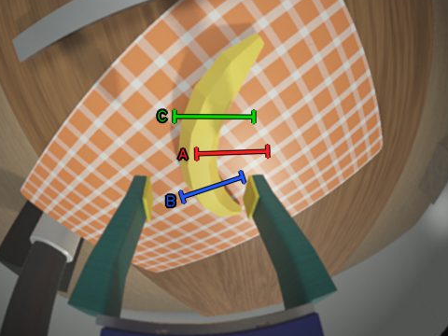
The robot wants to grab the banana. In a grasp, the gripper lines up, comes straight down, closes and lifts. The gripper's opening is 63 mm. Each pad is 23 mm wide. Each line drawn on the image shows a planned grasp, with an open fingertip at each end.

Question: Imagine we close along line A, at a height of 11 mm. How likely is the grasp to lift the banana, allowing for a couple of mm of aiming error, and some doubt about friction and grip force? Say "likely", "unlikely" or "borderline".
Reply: unlikely
